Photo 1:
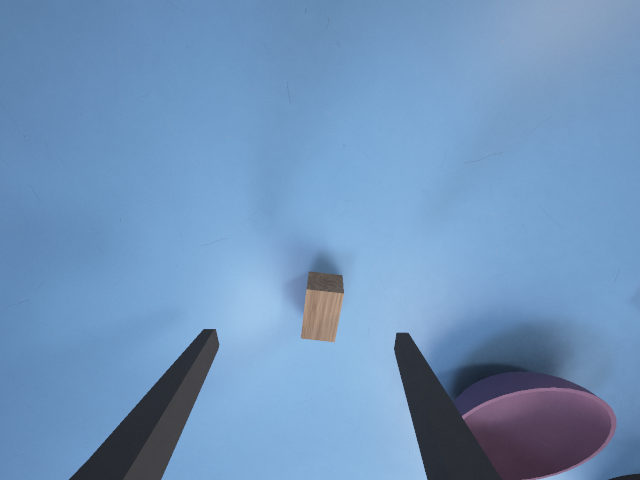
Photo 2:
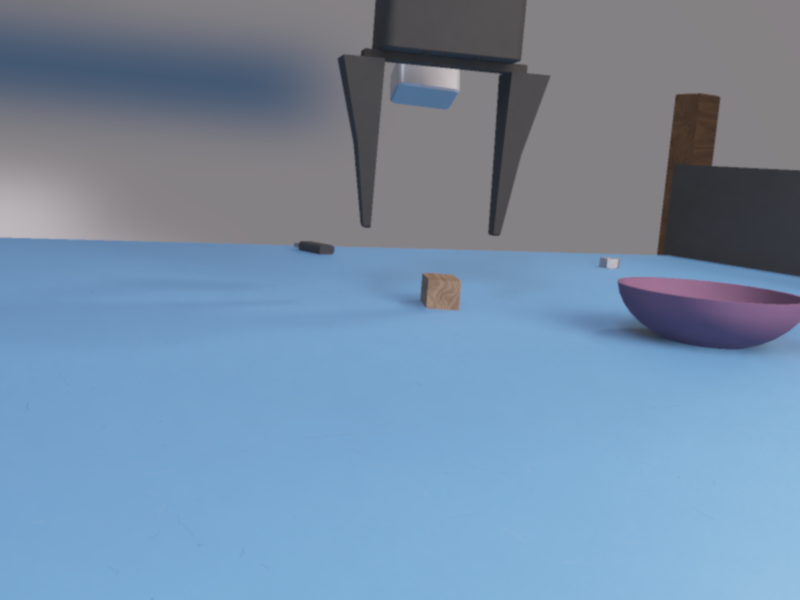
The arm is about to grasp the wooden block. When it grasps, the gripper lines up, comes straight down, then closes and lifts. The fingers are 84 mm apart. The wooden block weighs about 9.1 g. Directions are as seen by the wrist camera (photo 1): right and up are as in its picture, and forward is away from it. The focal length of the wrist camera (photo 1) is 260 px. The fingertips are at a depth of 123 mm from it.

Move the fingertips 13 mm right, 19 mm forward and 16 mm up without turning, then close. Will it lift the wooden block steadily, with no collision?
No.

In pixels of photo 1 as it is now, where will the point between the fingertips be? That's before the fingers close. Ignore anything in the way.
[331, 296]

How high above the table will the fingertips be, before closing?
24 mm

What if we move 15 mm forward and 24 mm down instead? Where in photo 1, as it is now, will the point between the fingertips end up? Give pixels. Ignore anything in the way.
[307, 372]

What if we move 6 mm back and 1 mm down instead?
[304, 346]

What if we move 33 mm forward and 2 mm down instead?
[308, 321]

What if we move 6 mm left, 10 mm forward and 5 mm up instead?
[294, 321]

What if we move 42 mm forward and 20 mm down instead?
[309, 344]

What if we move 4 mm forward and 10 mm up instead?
[306, 315]

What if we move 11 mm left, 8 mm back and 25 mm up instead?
[279, 289]

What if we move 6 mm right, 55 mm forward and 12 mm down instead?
[318, 325]
